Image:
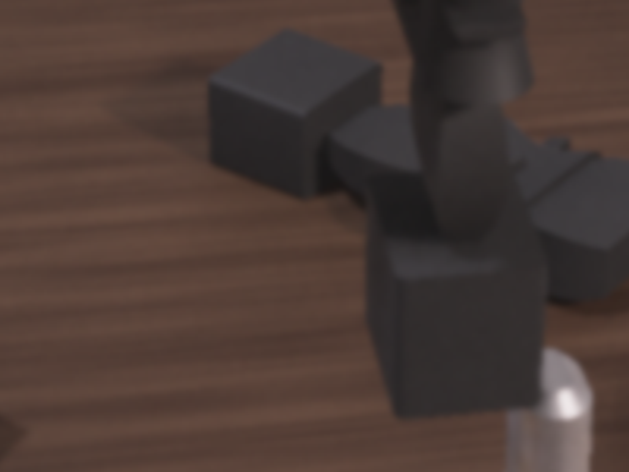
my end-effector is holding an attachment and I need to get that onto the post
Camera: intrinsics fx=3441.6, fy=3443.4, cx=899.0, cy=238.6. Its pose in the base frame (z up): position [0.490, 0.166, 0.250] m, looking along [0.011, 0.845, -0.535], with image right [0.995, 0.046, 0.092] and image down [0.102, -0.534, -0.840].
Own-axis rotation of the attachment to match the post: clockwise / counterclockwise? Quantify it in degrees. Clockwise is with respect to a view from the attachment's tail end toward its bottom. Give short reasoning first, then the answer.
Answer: Across its bottom, its midline runs from (378, 368) to (524, 355)
Matched to the post, that would run from (379, 369) to (523, 353)
So it's rolled about 2° clockwise
Answer: Counterclockwise, 2°
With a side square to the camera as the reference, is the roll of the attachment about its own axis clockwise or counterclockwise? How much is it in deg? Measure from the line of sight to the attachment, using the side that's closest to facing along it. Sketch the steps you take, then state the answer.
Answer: Across its bottom, its midline runs from (378, 368) to (524, 355)
Square to the camera, that would run from (377, 360) to (525, 363)
So it's rolled about 11° counterclockwise
Answer: Counterclockwise, 11°
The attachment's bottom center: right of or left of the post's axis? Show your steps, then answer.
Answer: Bottom at (451, 361), post at (551, 370)
Gap along the axis ≈ 1.9 mm
Pushed straight on, it lands at (451, 378)
Its miss has a component of 99.3 px left
Scale that way ≈ 10.56 px/mm
Offset = 99.3 / 10.56 = 9.4 mm
Answer: Left
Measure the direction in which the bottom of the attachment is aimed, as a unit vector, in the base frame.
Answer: [0.00, 0.00, -1.00]
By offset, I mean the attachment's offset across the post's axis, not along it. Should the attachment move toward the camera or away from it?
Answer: away
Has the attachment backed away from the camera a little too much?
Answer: No
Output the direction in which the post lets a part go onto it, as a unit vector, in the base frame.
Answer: [0.00, 0.00, -1.00]
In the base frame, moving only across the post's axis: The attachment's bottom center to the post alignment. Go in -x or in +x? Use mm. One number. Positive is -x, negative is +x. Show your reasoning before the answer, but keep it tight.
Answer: Move right ≈ 9.4 mm, along [0.99, 0.12, 0.00]
Move away from the camera ≈ 1.9 mm, along [-0.12, 0.99, 0.00]
x: 9.4 × 0.99 + 1.9 × -0.12 = 9.1 mm
Answer: -9.1
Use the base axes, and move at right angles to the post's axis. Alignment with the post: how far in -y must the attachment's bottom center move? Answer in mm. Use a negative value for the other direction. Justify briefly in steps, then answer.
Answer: Move right ≈ 9.4 mm, along [0.99, 0.12, 0.00]
Move away from the camera ≈ 1.9 mm, along [-0.12, 0.99, 0.00]
y: 9.4 × 0.12 + 1.9 × 0.99 = 3.0 mm
Answer: -3.0
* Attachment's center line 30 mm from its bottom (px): (459, 88)
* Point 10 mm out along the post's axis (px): (555, 283)
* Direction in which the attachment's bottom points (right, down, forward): [-0.09, 0.84, 0.54]
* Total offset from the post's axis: 9.6 mm
